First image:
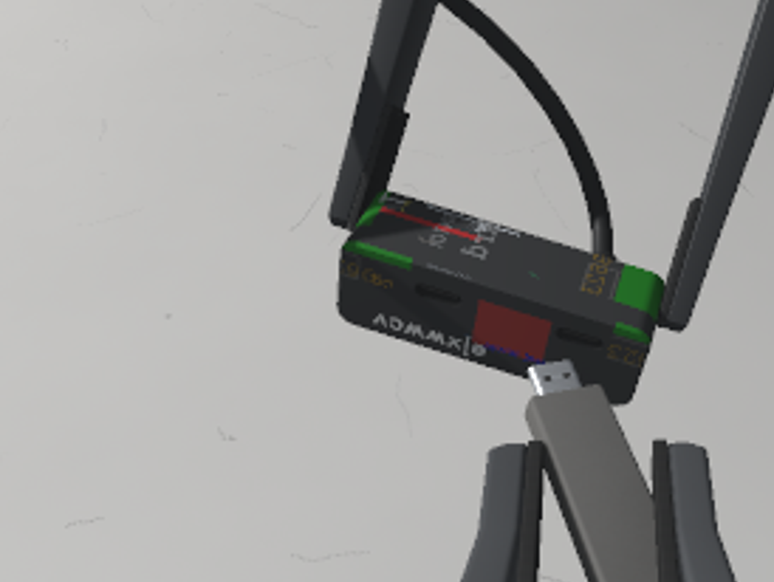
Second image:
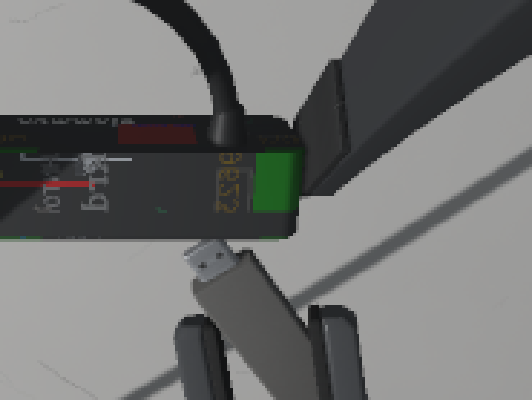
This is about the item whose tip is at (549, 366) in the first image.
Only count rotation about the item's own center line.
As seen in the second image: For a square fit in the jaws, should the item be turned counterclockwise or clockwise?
Clockwise
